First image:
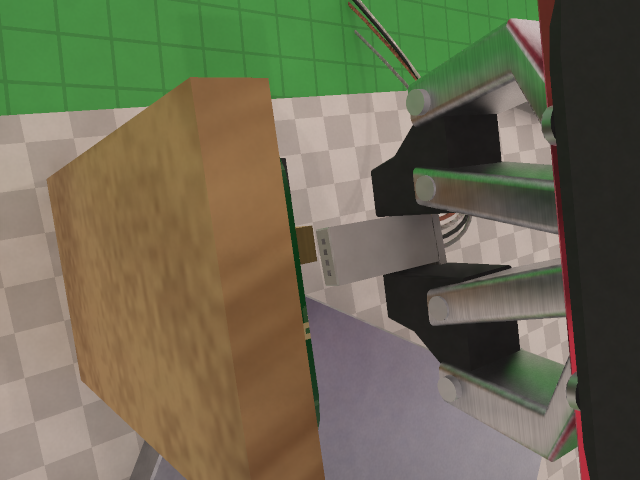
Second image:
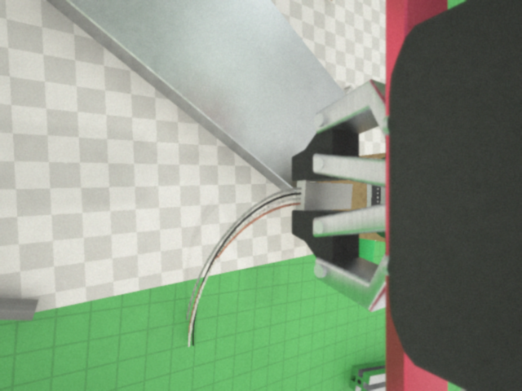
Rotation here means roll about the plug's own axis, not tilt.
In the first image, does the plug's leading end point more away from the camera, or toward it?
toward
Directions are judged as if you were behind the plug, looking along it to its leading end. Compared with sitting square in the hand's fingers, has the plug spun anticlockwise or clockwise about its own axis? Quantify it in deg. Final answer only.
clockwise, 5 degrees
